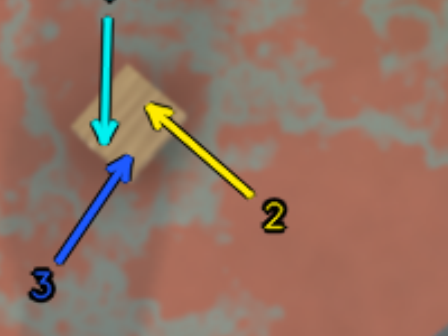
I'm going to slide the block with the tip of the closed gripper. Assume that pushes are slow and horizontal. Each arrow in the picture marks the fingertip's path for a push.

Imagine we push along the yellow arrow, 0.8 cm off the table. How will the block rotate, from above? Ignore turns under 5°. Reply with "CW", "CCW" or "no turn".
CCW
